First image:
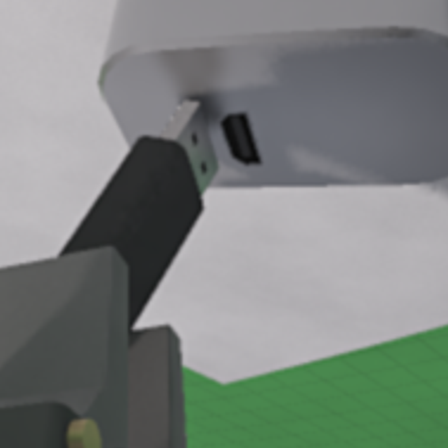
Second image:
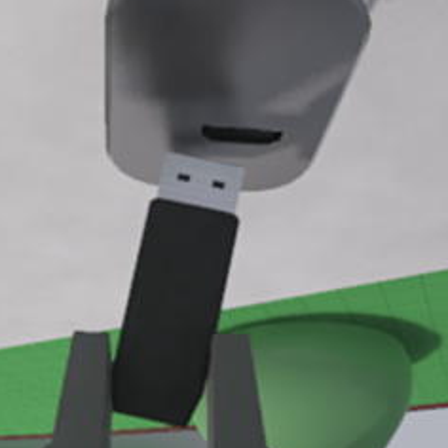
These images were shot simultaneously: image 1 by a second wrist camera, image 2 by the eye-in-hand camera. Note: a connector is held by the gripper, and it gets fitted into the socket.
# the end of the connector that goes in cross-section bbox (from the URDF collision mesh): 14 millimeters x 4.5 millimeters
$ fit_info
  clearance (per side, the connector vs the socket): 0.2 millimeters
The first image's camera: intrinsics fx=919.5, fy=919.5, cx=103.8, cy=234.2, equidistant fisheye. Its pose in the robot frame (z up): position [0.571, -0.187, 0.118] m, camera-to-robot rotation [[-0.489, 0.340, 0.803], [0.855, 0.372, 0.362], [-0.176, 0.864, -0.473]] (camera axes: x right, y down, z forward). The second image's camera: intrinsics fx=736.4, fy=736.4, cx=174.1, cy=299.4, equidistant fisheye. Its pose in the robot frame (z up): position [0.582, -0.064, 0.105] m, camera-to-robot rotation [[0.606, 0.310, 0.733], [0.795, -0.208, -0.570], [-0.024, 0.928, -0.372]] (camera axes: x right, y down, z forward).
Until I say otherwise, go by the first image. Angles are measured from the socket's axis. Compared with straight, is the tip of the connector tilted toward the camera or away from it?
The tip is tilted 5° away from the camera.

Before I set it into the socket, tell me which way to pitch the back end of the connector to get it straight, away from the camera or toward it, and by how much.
Away from the camera by 5°

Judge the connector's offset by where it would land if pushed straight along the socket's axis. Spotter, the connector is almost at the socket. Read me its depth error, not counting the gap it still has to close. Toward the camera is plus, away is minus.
+4 mm

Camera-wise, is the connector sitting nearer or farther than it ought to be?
nearer

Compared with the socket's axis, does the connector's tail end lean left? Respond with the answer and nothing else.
Yes

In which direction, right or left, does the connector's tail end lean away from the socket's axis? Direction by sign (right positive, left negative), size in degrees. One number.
-19
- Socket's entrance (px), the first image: (240, 140)
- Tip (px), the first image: (198, 133)
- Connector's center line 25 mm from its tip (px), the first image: (122, 251)
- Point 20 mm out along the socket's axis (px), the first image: (227, 247)
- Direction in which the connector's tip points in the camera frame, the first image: [0.48, -0.73, 0.48]
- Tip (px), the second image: (205, 162)
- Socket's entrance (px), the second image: (241, 135)
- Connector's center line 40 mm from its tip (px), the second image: (157, 383)
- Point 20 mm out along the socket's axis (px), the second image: (243, 237)
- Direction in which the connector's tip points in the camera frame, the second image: [0.21, -0.97, 0.10]
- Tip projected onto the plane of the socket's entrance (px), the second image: (205, 150)
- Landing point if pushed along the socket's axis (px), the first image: (200, 120)
